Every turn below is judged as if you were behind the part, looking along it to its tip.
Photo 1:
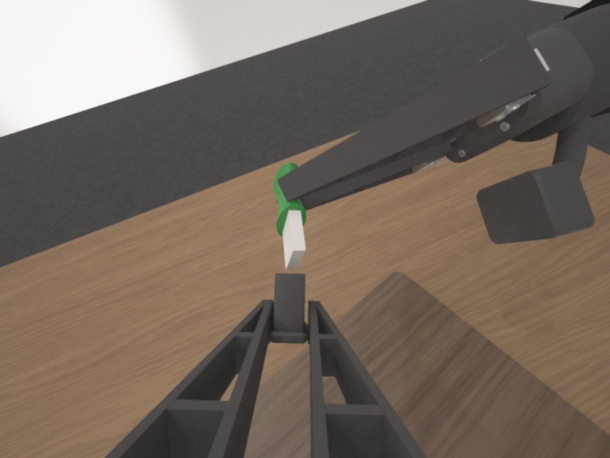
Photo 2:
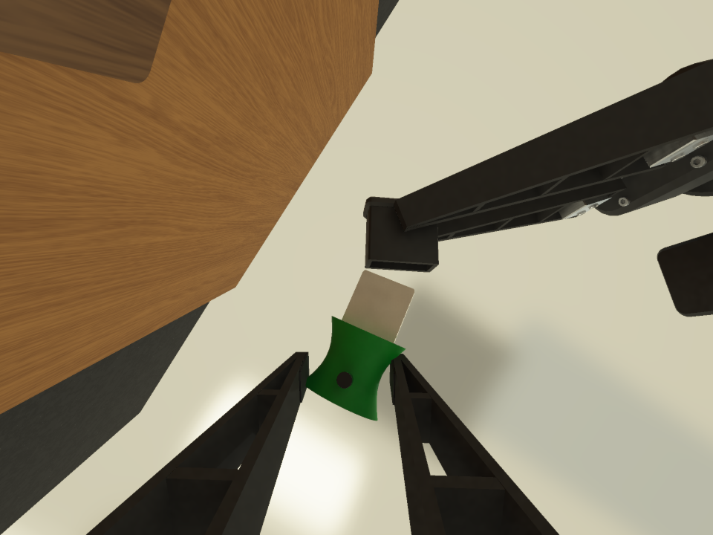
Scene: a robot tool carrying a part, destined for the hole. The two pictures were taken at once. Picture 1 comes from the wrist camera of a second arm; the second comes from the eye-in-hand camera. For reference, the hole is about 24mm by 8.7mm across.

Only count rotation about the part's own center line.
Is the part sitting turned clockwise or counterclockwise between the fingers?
counterclockwise
